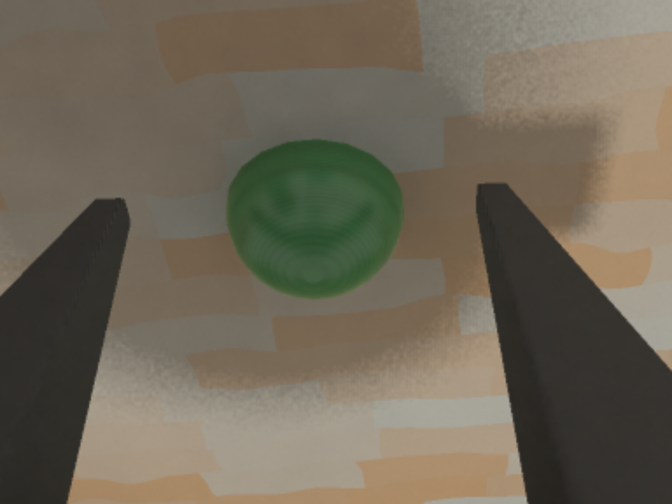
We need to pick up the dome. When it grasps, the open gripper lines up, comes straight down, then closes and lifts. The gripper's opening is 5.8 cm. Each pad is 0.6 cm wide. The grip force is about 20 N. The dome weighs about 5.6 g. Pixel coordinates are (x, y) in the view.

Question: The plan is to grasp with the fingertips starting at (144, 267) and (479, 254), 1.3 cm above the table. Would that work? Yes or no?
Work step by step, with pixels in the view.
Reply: Way in: clear.
The fingers overlap it by 0.4 cm from their tips.
They meet a corner or a slope.
That's too steep for friction to hold.
Answer: No
